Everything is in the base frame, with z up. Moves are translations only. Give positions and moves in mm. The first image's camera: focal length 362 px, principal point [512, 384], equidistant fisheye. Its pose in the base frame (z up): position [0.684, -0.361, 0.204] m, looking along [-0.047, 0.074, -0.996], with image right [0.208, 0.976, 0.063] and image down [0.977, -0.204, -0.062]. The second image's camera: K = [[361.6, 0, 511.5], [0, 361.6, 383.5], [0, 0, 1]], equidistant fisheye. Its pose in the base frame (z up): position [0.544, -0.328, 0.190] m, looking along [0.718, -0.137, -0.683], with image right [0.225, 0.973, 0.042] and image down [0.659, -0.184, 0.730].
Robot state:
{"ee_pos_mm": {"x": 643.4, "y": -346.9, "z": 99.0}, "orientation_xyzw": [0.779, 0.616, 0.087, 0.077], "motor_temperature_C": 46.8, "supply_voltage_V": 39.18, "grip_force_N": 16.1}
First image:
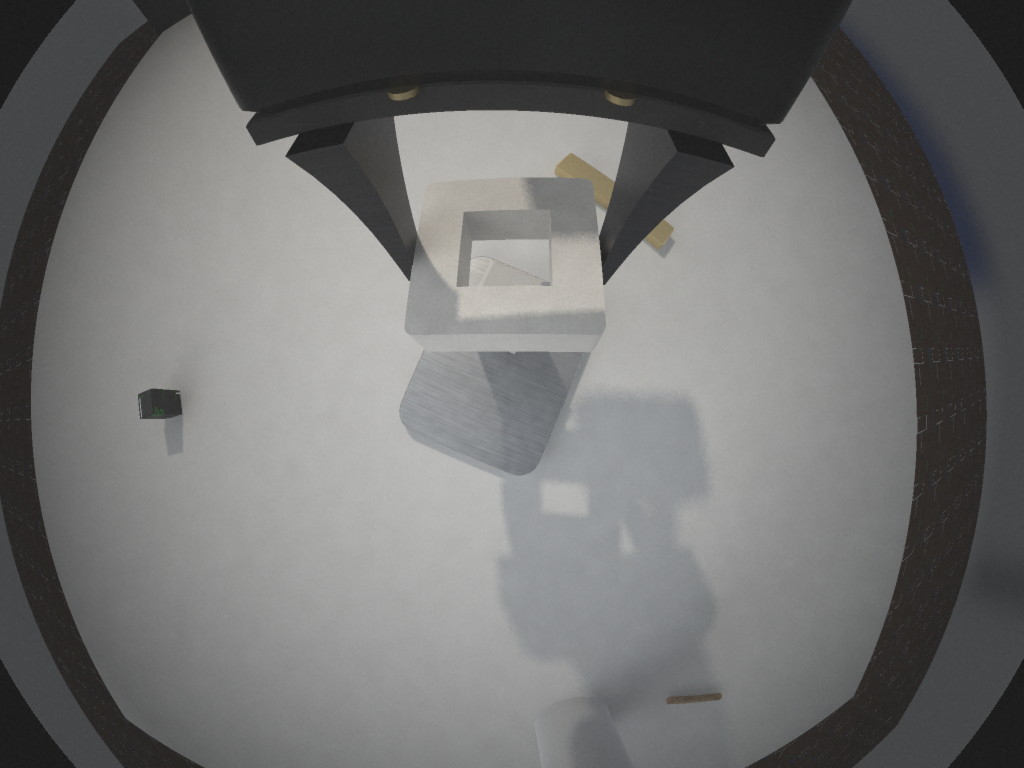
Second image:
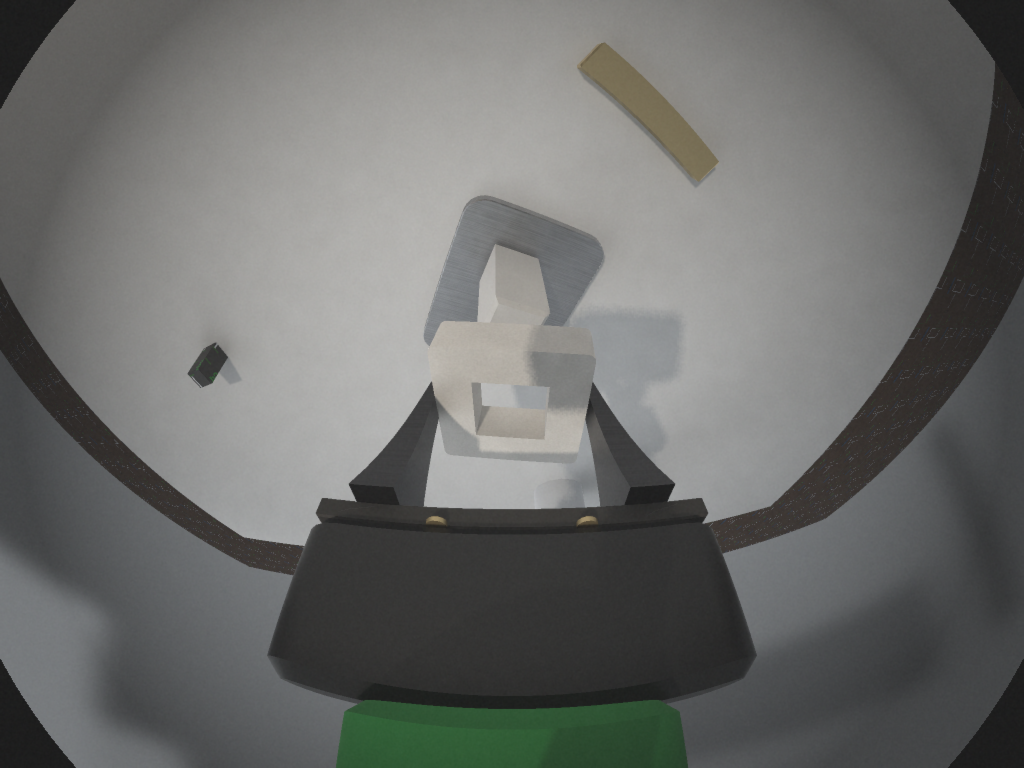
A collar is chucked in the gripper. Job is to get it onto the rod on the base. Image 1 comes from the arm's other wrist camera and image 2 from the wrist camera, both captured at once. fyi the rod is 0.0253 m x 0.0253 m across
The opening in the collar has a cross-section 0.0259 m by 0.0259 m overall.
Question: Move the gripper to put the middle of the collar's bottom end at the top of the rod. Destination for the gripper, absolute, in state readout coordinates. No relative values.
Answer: {"x": 641.3, "y": -345.6, "z": 68.5}

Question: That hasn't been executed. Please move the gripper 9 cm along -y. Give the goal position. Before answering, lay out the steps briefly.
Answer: Now at {"x": 643.4, "y": -346.9, "z": 99.0}
Move by {"x": 0.0, "y": -90.0, "z": 0.0}
x: 643.4 + 0.0 = 643.4
y: -346.9 - 90.0 = -436.9
z: 99.0 + 0.0 = 99.0
Final answer: {"x": 643.4, "y": -436.9, "z": 99.0}
